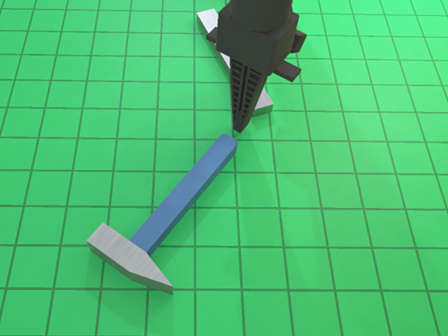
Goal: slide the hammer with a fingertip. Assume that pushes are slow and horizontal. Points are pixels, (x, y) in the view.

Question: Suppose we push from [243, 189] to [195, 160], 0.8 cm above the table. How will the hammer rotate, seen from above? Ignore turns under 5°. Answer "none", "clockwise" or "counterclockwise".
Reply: counterclockwise
